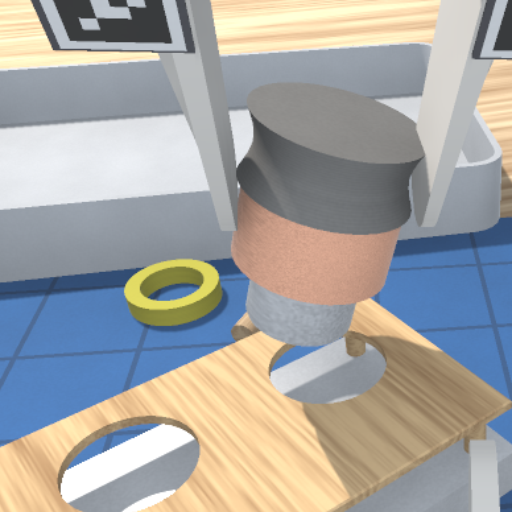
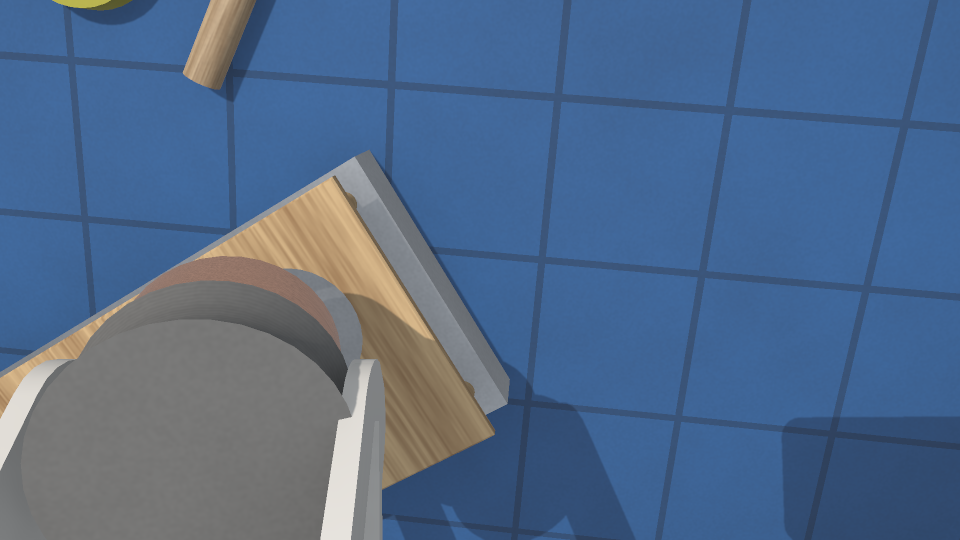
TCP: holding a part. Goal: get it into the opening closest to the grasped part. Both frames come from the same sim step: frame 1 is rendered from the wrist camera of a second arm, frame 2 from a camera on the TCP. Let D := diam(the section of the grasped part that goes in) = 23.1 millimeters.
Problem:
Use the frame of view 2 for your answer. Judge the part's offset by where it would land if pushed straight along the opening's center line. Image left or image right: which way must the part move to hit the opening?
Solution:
Image right

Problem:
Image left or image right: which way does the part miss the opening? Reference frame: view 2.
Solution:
Image left

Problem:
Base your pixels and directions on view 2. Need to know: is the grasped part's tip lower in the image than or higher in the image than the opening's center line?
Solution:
higher

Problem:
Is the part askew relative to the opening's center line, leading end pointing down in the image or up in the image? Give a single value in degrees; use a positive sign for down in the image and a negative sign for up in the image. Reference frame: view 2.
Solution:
0

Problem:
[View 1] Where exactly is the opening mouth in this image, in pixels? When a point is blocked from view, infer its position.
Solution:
(327, 364)

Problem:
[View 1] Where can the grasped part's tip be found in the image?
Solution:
(298, 315)

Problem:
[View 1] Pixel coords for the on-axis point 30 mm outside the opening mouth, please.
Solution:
(313, 248)

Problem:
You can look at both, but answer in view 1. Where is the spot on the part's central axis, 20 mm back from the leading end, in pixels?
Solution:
(315, 237)

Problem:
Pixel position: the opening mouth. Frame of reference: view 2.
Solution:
(293, 335)

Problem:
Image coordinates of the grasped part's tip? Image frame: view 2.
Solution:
(241, 327)

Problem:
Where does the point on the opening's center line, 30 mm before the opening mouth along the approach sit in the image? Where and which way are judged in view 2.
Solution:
(225, 410)

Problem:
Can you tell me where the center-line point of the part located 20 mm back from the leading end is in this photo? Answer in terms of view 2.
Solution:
(227, 374)

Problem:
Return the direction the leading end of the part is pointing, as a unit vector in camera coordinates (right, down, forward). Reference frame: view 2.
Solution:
[-0.21, -0.27, 0.94]

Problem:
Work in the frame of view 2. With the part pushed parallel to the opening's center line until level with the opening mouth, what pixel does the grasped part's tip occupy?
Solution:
(264, 307)

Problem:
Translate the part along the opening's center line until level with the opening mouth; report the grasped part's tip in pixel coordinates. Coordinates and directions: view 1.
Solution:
(303, 352)

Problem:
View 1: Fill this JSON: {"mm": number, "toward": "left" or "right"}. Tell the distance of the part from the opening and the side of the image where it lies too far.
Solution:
{"mm": 4.9, "toward": "left"}
